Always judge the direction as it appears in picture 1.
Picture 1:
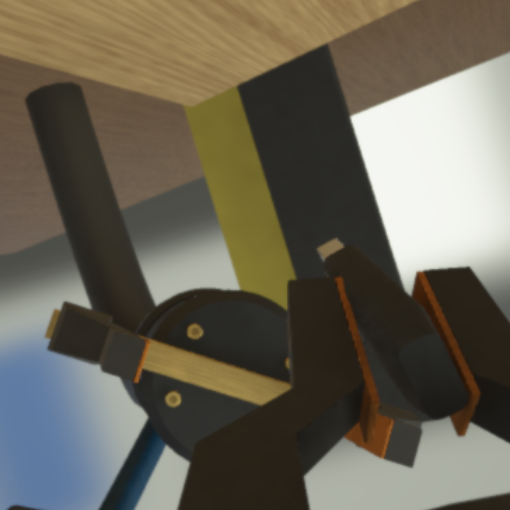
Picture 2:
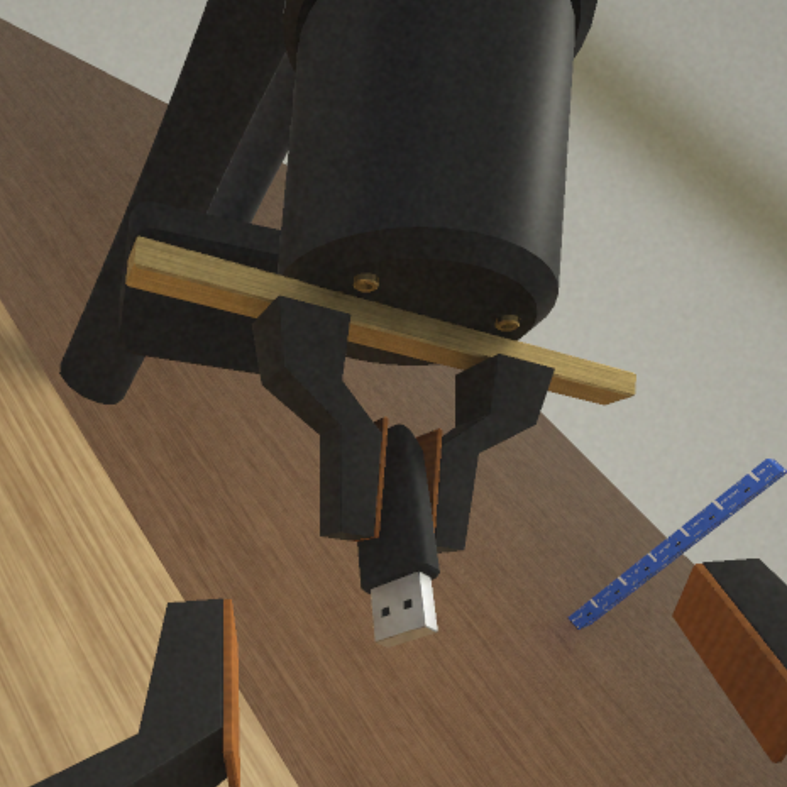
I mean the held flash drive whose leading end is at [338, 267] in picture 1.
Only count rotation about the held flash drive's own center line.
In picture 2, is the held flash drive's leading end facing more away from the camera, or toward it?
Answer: toward

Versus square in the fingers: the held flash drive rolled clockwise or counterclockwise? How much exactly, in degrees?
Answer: 25 degrees counterclockwise

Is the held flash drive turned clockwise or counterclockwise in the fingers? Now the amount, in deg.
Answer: 25 degrees counterclockwise
